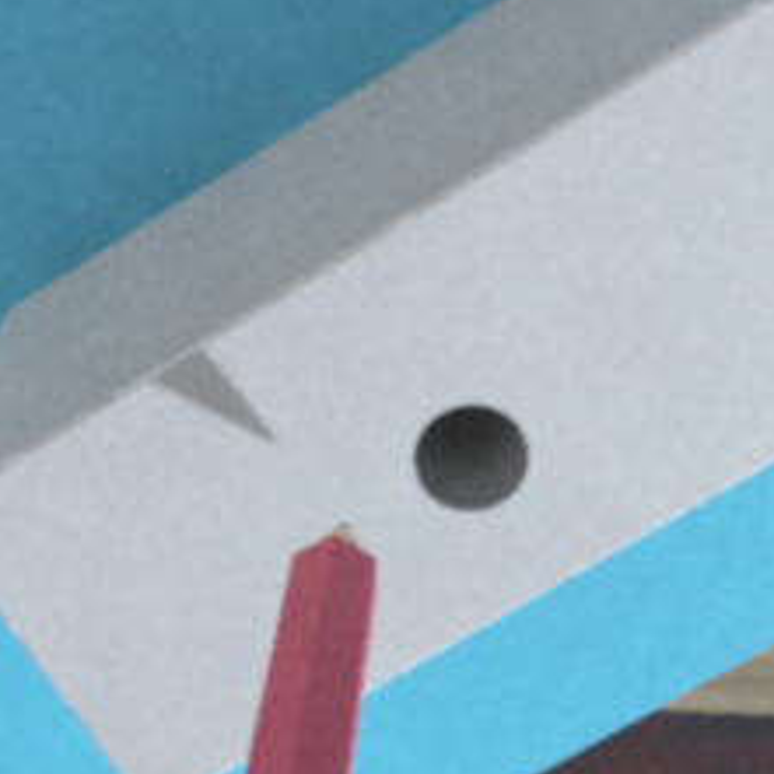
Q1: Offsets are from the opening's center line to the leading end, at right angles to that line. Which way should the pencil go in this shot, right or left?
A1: It should go right.

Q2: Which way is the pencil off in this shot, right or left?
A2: It's off to the left.

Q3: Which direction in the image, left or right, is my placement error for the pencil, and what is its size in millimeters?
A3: Left, 14.3 mm

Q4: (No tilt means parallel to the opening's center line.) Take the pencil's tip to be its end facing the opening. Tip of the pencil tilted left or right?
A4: Right

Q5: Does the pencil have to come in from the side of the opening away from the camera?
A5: Yes

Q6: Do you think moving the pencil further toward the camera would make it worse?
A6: No

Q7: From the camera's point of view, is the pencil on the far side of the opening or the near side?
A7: The far side
